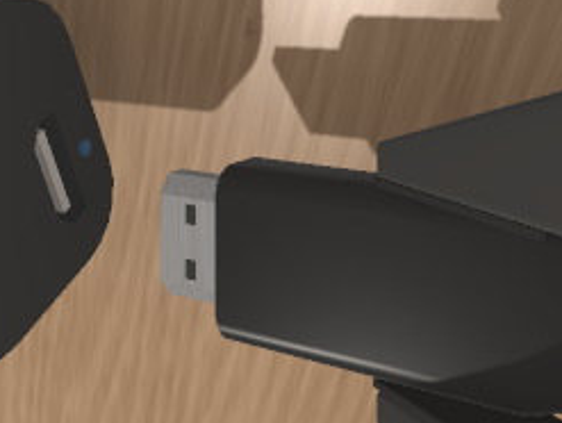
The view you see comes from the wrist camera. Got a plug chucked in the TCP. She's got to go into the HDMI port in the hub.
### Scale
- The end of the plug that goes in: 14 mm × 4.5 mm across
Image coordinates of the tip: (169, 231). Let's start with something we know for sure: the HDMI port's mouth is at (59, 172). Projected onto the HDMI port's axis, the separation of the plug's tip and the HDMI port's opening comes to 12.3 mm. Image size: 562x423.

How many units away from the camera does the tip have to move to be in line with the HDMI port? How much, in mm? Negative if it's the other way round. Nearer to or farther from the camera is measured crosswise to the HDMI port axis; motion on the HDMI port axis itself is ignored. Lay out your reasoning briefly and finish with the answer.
Tip at (169, 231), HDMI port at (59, 172)
Gap along the axis ≈ 12.3 mm
Pushed straight in, it lands at (87, 215)
Its miss has a component of 35.0 px further from the camera
Scale that way ≈ 5.07 px/mm
Offset = 35.0 / 5.07 = 6.9 mm
Answer: -6.9
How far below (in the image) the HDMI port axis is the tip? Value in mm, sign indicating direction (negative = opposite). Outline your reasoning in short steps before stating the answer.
Tip at (169, 231), HDMI port at (59, 172)
Gap along the axis ≈ 12.3 mm
Pushed straight in, it lands at (87, 215)
Its miss has a component of 37.6 px toward the bottom of the picture
Scale that way ≈ 8.43 px/mm
Offset = 37.6 / 8.43 = 4.5 mm
Answer: 4.5
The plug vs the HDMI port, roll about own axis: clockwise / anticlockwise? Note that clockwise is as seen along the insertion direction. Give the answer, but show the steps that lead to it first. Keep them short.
Across its tip, its midline runs from (169, 291) to (169, 171)
Matched to the HDMI port, that would run from (184, 278) to (154, 182)
So it's rolled about 26° clockwise
Answer: Clockwise
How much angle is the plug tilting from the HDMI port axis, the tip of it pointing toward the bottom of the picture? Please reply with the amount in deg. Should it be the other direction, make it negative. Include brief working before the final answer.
Tip at (169, 231)
30 mm back along its center line: (424, 280)
If it were straight, that would be at (424, 280)
The difference has a component of 0.0 px toward the bottom of the picture
At about 10.55 px/mm, that's 0.0 / 10.55 = 0.0 mm
Its tail end leans asin(0.0 / 30) = 0° that way
Answer: 0
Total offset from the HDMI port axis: 8.2 mm
